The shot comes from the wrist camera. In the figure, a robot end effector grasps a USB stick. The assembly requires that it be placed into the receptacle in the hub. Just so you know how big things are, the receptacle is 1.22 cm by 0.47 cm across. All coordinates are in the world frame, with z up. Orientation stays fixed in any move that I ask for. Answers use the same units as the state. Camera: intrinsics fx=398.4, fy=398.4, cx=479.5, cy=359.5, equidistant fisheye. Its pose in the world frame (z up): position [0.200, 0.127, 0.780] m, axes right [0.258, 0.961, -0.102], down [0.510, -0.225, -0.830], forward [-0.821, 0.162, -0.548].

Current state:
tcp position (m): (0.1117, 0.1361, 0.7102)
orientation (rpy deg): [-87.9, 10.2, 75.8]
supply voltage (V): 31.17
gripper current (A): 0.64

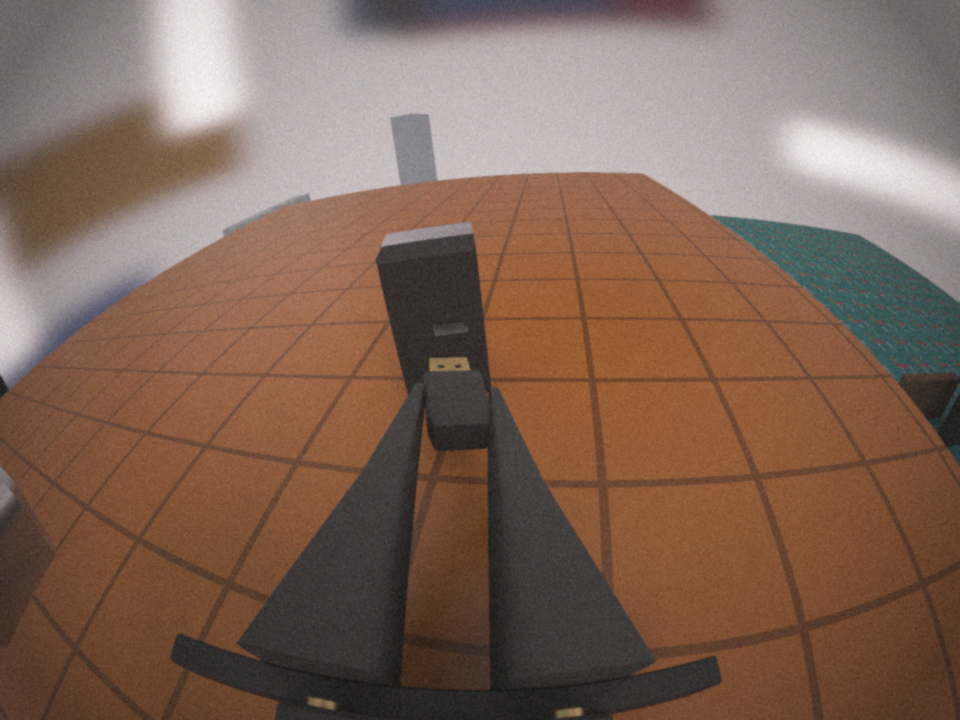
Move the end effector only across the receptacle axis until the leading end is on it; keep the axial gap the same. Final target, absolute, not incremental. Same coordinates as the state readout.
(0.1120, 0.1377, 0.7121)
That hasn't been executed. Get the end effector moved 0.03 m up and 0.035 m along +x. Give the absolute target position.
(0.1467, 0.1361, 0.7402)
